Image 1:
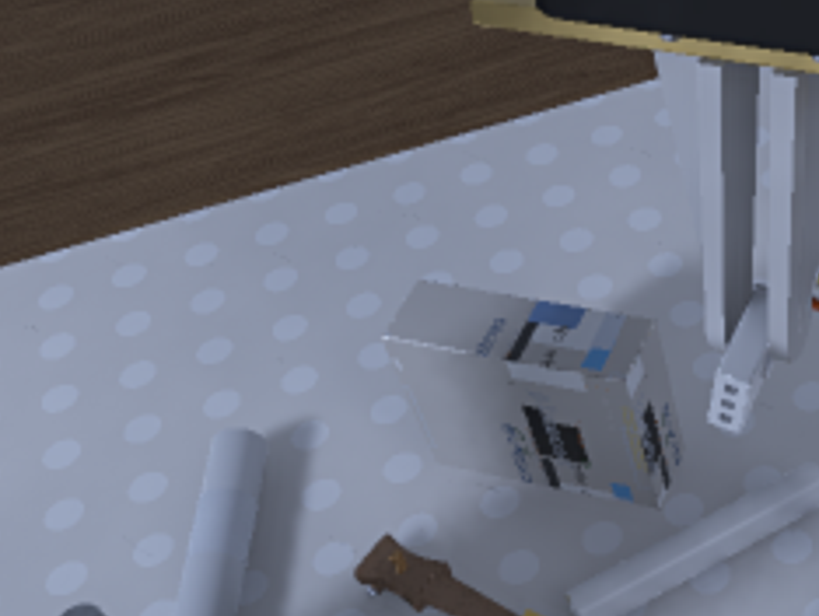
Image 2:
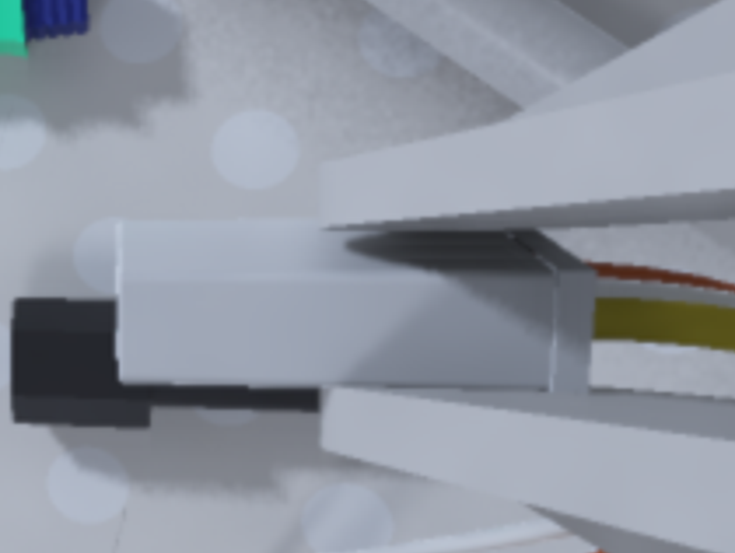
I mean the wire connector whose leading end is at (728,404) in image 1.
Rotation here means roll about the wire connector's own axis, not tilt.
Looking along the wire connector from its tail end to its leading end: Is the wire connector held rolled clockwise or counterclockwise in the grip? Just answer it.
counterclockwise
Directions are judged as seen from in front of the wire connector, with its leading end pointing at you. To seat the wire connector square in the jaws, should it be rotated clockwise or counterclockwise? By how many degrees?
counterclockwise, 13°
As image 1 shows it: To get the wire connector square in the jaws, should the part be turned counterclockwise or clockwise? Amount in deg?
counterclockwise, 13°
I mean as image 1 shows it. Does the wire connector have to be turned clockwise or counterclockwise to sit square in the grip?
counterclockwise
